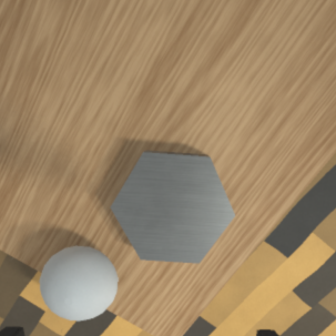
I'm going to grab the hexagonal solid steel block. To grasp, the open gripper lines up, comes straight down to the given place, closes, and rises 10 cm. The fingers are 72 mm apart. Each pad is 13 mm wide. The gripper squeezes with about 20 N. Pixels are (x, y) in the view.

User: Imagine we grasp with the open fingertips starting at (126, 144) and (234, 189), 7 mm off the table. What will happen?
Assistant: It slips out of the fingers as they lift.
